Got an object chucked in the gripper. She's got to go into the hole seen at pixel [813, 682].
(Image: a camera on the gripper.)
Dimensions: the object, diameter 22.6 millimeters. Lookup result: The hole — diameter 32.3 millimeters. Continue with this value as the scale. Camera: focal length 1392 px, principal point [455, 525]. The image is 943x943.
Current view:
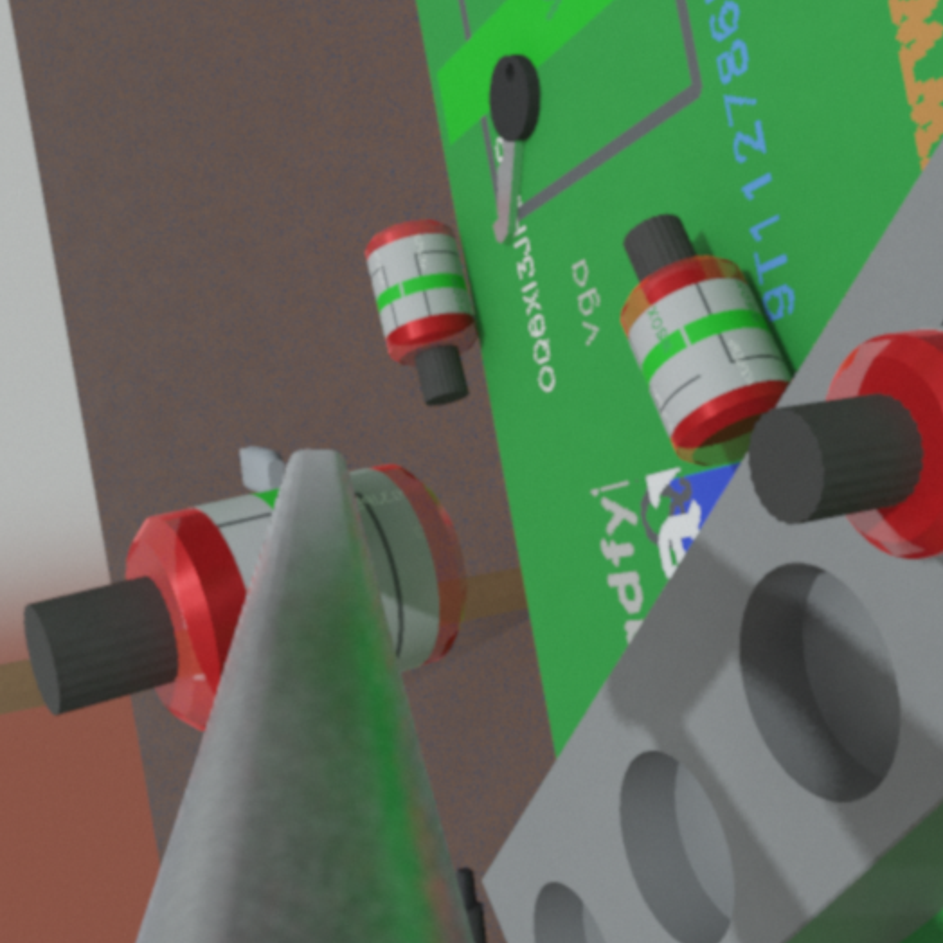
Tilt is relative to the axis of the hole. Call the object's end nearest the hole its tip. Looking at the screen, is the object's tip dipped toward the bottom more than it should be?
No
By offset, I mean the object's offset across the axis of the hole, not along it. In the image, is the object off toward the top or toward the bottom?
Top
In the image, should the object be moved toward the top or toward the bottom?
Bottom
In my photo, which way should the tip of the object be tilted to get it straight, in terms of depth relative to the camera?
Toward the camera
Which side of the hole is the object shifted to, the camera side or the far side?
The camera side, 8.8 mm.
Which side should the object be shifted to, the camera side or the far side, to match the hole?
The far side, 8.8 mm.
